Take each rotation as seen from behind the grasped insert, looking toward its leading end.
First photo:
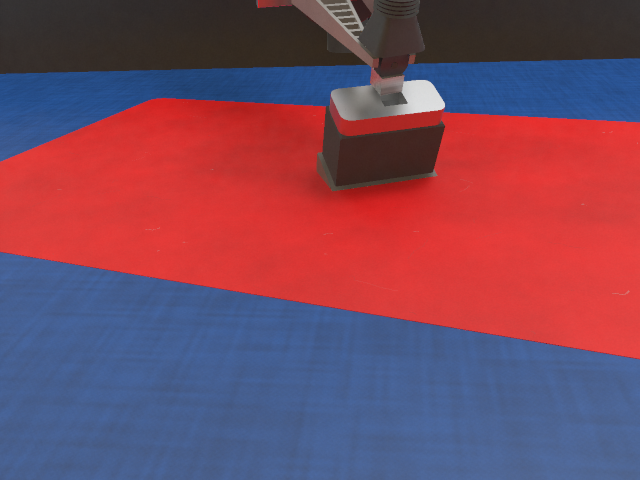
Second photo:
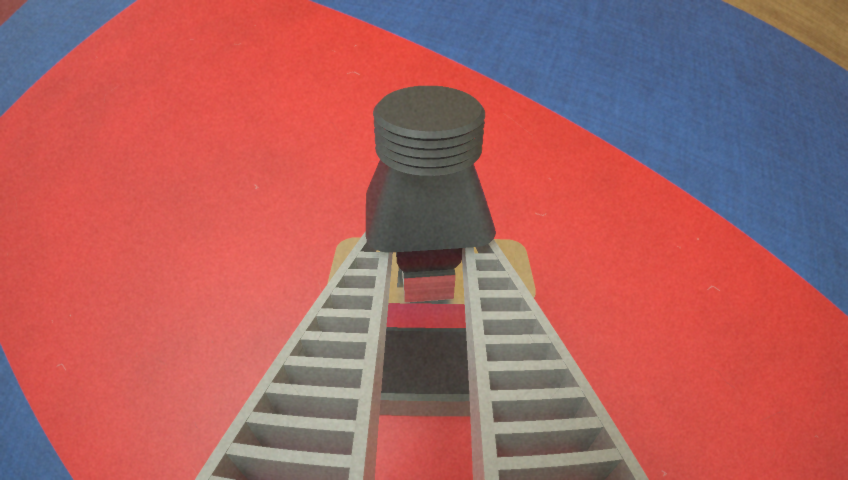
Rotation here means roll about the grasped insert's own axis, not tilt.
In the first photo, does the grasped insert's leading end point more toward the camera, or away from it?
Away

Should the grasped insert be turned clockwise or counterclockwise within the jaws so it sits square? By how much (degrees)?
Clockwise, 6.3°

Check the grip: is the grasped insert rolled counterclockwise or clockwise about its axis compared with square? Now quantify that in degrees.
Counterclockwise, 6.3°

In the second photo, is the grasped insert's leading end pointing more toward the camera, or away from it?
Away
